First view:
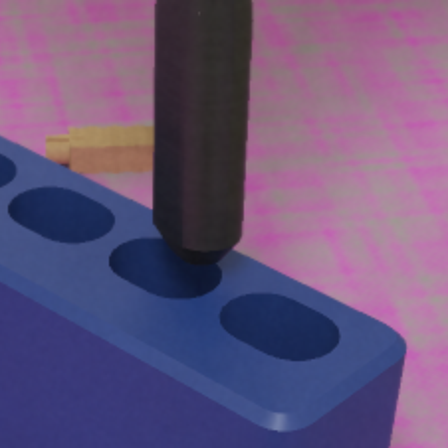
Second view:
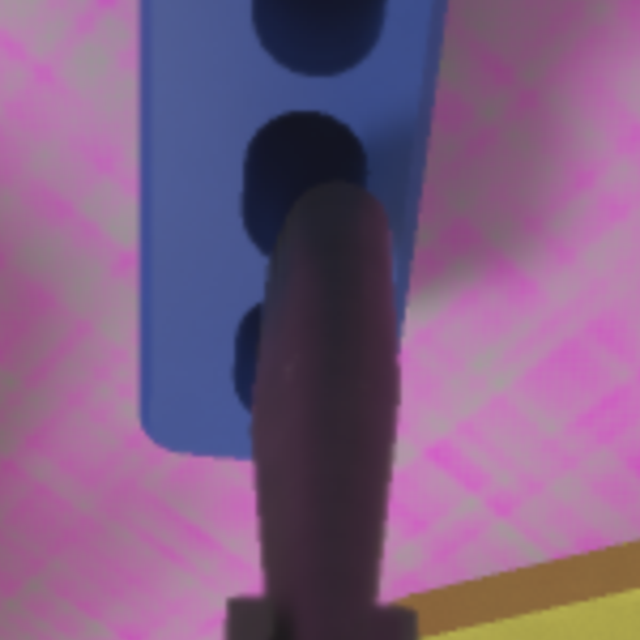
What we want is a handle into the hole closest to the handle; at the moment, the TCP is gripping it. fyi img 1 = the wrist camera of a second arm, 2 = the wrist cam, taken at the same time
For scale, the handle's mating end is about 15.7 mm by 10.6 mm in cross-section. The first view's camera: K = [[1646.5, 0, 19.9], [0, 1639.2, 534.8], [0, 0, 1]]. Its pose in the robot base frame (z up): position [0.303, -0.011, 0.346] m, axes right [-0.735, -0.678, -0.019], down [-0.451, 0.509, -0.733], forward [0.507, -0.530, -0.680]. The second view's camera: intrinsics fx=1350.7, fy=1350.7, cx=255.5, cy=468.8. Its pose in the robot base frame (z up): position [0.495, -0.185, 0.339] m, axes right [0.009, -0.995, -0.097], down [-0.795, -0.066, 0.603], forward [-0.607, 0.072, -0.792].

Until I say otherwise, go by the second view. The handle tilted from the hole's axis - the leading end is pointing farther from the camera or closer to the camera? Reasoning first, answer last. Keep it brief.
Leading end at [327, 236]
50 mm back along its center line: [323, 505]
If it were straight, that would be at [291, 540]
The difference has a component of 37.2 px closer to the camera
At about 10.14 px/mm, that's 37.2 / 10.14 = 3.7 mm
Its back end leans asin(3.7 / 50) = 4° that way, so its leading end points farther from the camera
Answer: Farther

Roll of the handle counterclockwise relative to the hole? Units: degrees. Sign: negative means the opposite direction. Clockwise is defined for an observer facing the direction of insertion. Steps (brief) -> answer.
Across its leading end, its midline runs from [300, 225] to [354, 247]
Matched to the hole, that would run from [297, 234] to [357, 238]
So it's rolled about 19° clockwise
Answer: -19

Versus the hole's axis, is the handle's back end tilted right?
Yes

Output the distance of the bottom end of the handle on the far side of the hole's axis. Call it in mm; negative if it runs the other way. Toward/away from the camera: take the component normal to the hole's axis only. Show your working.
The second view: leading end at [327, 236], hole at [303, 192]
The first view: leading end at [196, 250], hole at [165, 267]
Let g be the gap along the axis, d the offset away from the second view's camera, and s the offset to the right in the second view
s ≈ 3.1 mm
In the second view it looks 4.2 mm out along the axis: 0.44 g + 0.9 d - 0.02 s = 4.2
In the first view it looks 2.6 mm out along the axis: 0.83 g - 0.37 d + 0.41 s = 2.6
Solving: g = 3.0 mm, d = 3.2 mm
Answer: +3.2

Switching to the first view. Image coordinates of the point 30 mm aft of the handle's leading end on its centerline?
[202, 57]

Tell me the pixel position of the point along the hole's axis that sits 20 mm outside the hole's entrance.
[170, 149]

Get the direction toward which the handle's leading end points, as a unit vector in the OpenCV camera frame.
[0.04, 0.79, 0.62]

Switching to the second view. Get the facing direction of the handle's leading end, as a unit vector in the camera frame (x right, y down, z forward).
[0.05, -0.55, 0.83]

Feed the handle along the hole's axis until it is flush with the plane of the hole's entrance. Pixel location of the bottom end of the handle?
[329, 223]

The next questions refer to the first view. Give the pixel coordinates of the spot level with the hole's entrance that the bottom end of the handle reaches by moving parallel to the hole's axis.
[195, 268]
